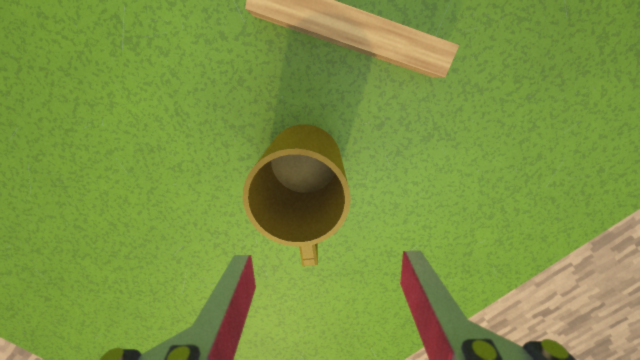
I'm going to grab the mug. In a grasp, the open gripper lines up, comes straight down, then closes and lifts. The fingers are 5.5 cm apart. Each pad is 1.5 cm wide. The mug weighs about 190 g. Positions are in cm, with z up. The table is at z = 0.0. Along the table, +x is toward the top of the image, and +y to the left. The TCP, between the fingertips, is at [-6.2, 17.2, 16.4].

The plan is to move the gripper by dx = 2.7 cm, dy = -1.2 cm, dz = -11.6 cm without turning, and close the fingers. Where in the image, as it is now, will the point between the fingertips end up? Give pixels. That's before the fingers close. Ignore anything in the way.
[341, 135]

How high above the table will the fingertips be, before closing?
4.8 cm

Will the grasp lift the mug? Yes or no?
No
